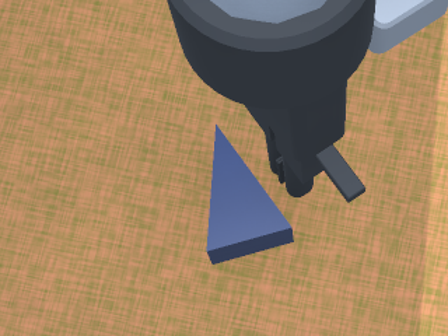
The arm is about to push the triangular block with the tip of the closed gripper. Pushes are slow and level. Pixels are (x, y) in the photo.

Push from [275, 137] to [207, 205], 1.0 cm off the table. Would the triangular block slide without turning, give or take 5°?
No
